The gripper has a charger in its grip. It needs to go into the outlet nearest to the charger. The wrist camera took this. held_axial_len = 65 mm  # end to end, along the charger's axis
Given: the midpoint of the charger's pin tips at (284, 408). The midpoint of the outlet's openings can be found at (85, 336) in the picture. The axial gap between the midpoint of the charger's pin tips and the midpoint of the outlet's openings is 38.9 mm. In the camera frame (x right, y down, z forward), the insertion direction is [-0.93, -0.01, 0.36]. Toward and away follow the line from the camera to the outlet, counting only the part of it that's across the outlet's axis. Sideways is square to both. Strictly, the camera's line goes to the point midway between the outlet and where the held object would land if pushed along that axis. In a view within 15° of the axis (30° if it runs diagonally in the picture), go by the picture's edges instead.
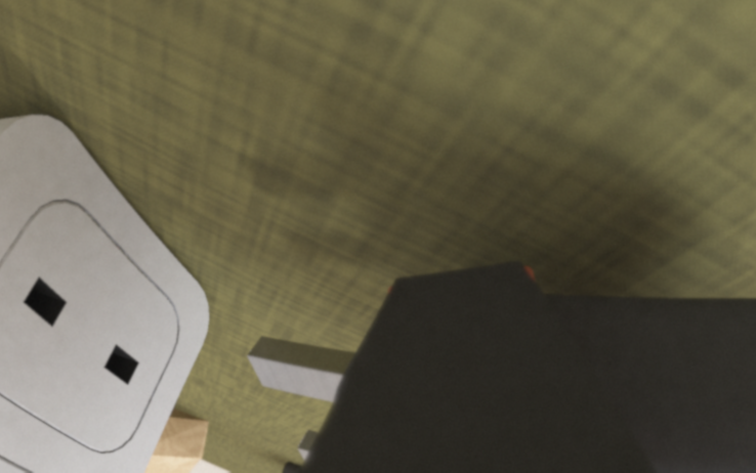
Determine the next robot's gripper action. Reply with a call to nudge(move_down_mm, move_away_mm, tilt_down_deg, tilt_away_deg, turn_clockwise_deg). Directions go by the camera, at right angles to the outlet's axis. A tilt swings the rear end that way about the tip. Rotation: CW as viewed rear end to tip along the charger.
nudge(-1.7, -9.9, 0, 1, -18)
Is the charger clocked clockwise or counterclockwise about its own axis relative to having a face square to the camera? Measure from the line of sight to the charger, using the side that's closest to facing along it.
Clockwise
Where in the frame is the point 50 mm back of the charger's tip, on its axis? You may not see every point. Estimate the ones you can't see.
(629, 461)
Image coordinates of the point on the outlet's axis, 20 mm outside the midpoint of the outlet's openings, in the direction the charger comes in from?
(157, 361)
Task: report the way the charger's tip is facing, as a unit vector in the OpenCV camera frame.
[-0.93, 0.00, 0.36]
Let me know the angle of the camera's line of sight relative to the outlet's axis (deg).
37°
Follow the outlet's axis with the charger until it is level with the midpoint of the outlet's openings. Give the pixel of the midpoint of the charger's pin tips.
(120, 358)
